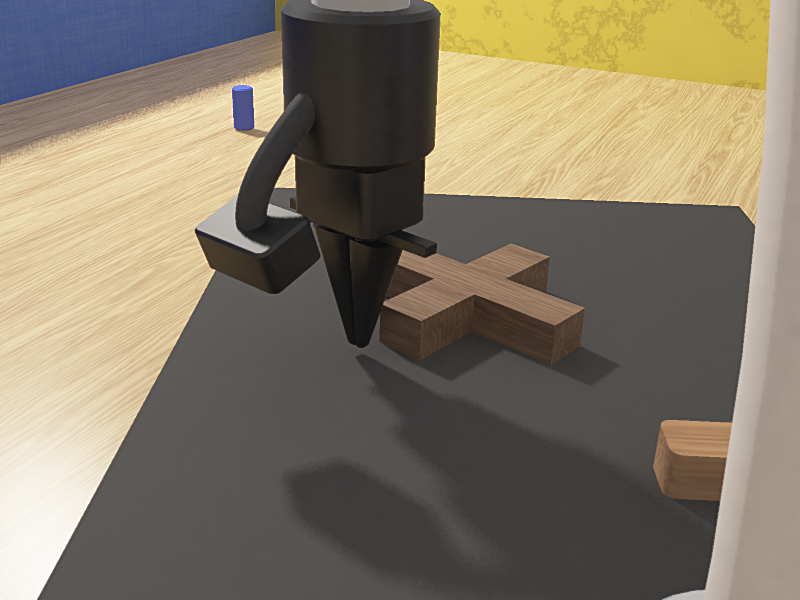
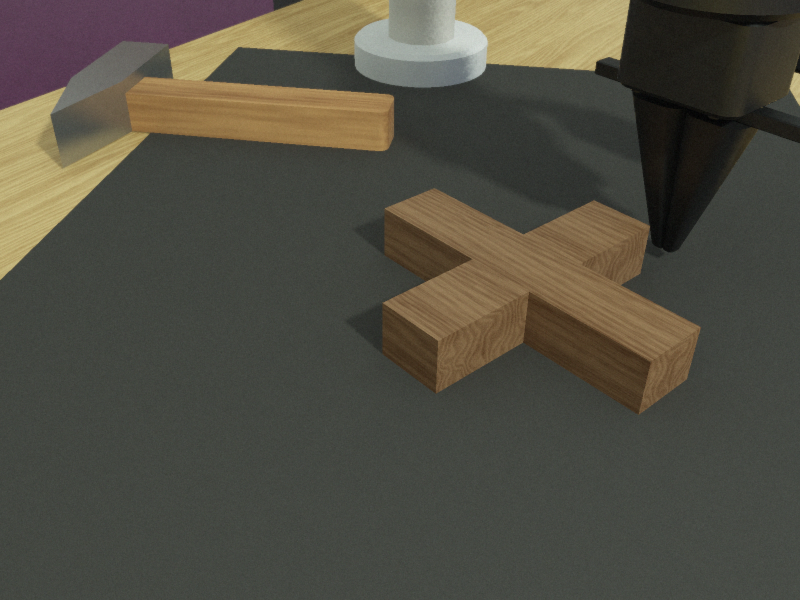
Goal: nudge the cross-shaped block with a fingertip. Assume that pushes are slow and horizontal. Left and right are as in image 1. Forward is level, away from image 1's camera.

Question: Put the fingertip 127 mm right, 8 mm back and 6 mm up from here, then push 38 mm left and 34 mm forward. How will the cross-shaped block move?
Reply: It slides along with almost no turn.
